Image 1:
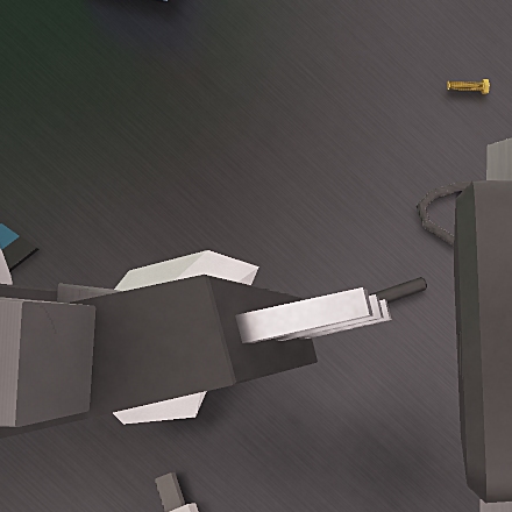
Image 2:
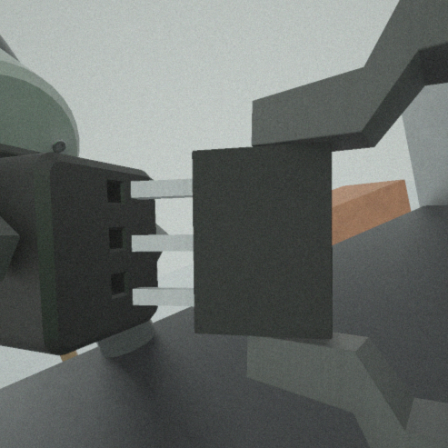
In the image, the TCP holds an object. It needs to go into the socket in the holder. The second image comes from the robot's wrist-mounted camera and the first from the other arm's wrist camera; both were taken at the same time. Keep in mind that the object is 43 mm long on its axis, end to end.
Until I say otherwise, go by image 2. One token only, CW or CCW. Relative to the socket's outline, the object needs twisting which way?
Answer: CCW

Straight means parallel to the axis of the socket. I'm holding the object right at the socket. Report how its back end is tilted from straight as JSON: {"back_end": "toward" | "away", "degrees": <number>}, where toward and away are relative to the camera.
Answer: {"back_end": "away", "degrees": 11}

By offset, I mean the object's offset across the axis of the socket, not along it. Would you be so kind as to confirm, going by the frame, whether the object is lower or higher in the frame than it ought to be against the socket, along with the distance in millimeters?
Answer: Lower, 1.0 mm

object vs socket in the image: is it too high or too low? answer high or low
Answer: low

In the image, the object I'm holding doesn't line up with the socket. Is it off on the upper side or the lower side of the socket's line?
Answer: lower

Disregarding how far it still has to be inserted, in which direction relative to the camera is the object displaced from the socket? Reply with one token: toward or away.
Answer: toward

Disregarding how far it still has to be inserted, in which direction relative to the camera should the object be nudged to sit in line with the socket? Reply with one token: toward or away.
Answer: away
